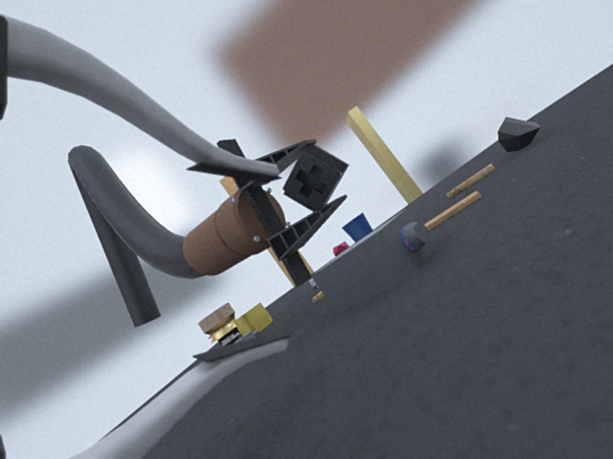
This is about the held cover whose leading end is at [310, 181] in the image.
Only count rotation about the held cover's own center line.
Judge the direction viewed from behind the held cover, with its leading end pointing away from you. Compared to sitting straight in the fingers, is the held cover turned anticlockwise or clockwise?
clockwise
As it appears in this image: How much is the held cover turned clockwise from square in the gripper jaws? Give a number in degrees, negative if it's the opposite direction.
-29.9
